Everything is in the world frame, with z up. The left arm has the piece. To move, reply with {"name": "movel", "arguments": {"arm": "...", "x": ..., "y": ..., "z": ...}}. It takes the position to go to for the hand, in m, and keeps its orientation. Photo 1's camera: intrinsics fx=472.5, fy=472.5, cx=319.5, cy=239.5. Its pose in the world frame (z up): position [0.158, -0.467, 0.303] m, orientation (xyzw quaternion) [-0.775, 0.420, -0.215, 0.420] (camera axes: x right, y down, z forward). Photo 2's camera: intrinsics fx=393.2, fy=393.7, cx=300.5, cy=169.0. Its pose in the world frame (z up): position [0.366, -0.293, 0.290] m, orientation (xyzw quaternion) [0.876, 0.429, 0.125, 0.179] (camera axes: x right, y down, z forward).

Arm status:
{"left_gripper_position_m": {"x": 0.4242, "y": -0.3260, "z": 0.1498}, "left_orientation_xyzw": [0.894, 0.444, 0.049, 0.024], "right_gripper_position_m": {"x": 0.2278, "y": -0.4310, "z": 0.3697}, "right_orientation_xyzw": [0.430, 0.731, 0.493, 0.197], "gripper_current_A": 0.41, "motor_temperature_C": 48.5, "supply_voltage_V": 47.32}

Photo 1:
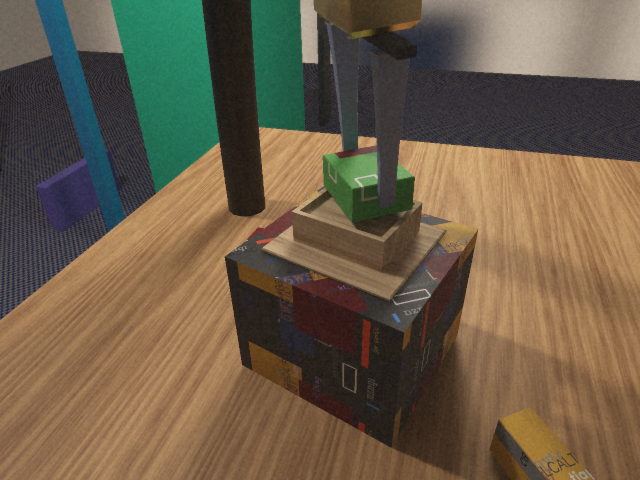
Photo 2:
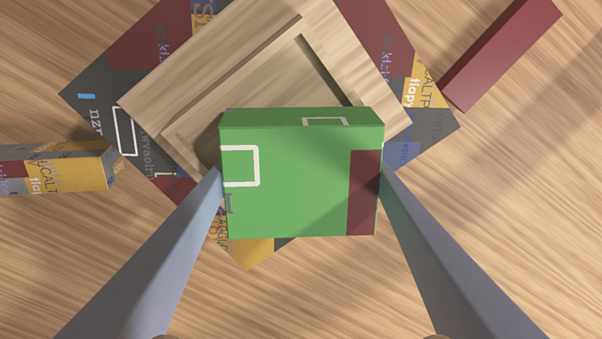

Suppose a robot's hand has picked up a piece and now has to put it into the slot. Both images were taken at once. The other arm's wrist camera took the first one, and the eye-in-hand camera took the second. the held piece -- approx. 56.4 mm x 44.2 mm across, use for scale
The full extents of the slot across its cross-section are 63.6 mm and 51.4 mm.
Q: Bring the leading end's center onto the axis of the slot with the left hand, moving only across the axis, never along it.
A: {"name": "movel", "arguments": {"arm": "left", "x": 0.4108, "y": -0.3271, "z": 0.1498}}
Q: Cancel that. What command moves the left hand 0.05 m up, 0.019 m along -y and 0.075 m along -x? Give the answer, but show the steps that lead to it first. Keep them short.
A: Now at {"x": 0.4242, "y": -0.3260, "z": 0.1498}
Move by {"x": -0.0750, "y": -0.0190, "z": 0.0500}
x: 0.4242 - 0.0750 = 0.3492
y: -0.3260 - 0.0190 = -0.3450
z: 0.1498 + 0.0500 = 0.1998
Answer: {"name": "movel", "arguments": {"arm": "left", "x": 0.3492, "y": -0.3450, "z": 0.1998}}
